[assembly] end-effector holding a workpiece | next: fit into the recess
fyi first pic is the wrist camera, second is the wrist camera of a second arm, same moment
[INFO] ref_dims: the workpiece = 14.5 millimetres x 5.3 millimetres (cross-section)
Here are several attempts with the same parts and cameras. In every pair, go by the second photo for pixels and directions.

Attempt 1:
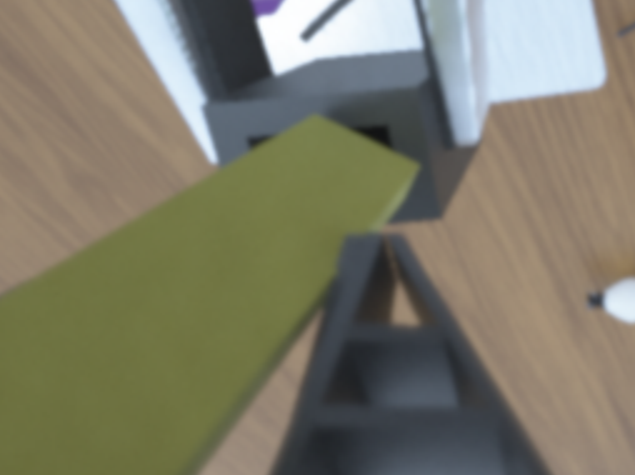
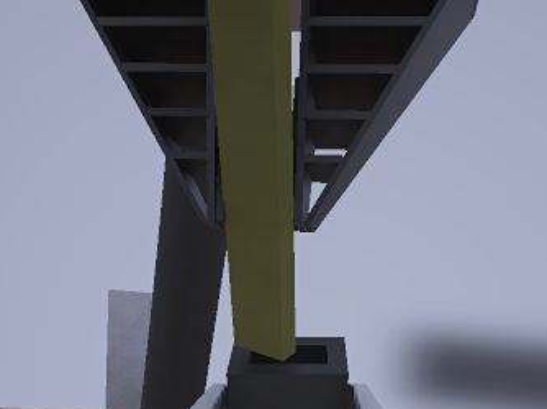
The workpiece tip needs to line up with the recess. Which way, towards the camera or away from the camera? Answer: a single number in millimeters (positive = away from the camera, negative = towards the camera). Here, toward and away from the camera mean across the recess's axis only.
+0.9

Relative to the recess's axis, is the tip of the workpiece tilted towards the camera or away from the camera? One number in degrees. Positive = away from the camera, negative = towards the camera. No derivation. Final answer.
+1

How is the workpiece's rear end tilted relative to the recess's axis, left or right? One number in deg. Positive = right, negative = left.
0

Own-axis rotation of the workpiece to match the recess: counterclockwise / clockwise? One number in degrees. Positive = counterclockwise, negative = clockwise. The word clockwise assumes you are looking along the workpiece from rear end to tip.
+34

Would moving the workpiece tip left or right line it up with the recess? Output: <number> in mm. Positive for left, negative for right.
-5.7

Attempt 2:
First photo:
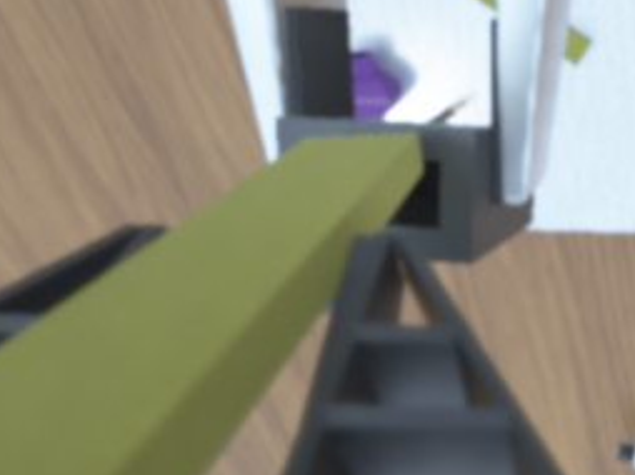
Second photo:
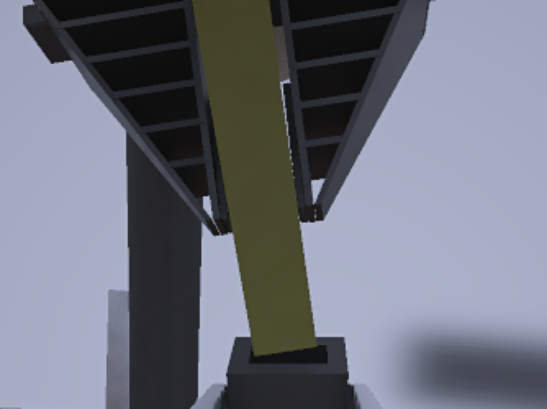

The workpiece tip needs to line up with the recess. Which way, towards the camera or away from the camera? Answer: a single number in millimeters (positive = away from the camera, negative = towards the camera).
+5.2

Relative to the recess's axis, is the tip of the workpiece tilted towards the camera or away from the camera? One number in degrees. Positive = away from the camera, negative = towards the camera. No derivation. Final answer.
-13

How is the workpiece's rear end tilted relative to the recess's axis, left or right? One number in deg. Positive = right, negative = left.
-7

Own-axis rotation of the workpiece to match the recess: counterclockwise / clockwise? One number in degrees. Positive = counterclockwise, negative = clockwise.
-6

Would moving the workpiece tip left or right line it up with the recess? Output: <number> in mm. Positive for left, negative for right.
-0.8

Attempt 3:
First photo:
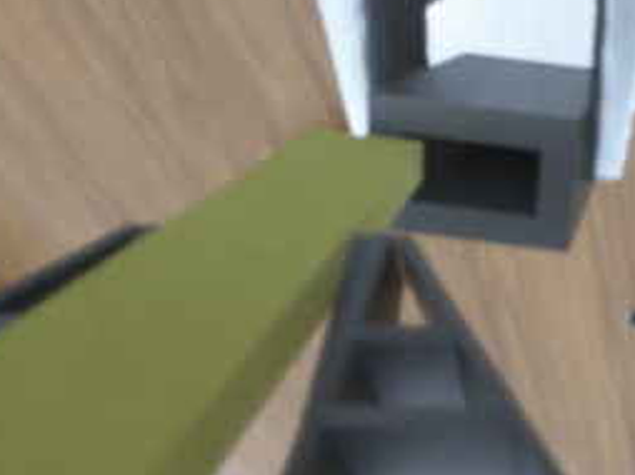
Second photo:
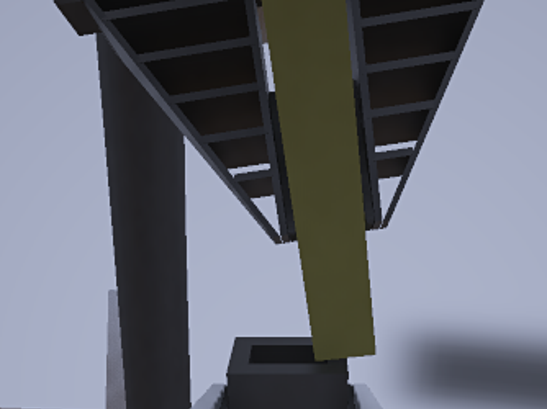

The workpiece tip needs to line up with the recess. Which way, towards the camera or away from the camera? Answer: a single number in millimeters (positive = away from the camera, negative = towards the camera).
+1.2

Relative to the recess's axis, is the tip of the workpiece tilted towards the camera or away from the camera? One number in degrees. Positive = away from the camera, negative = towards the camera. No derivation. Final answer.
0

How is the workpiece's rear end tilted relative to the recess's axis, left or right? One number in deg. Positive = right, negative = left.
-8

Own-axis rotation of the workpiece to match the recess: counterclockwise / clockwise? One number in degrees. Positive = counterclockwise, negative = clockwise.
+2

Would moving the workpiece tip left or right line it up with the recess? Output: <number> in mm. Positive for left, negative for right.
+13.8
